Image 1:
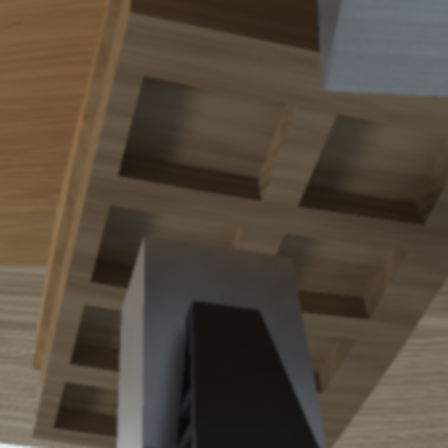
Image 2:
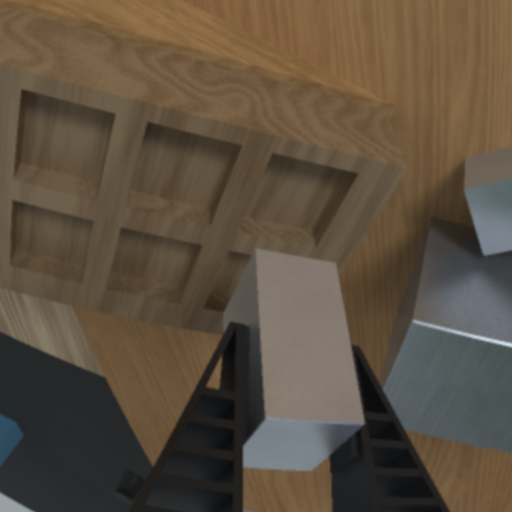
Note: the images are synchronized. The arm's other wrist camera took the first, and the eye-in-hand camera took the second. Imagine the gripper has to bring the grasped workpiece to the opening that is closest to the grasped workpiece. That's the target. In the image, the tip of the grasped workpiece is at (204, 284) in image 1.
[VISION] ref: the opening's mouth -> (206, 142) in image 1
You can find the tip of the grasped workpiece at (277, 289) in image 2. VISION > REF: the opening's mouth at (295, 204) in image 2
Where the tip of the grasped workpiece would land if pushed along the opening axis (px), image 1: (197, 172)
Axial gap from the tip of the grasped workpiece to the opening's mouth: 33 mm
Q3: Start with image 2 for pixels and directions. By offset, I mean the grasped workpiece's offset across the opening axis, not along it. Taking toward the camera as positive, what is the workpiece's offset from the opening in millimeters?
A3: 3 mm
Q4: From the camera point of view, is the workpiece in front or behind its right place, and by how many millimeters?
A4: In front, 3 mm
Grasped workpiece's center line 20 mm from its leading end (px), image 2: (283, 357)
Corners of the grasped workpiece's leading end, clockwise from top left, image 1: (144, 233), (291, 256), (257, 327), (121, 308)
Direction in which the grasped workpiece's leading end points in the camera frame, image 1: [-0.04, -0.48, 0.87]
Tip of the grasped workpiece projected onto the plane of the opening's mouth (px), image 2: (269, 199)
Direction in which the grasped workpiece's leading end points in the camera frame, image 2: [-0.07, -0.57, 0.82]
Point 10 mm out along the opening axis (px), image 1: (208, 172)
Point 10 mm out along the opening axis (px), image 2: (299, 229)
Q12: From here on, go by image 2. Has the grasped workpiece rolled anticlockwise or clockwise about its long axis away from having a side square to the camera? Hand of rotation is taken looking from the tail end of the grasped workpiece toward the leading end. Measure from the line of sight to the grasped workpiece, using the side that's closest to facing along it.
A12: Clockwise
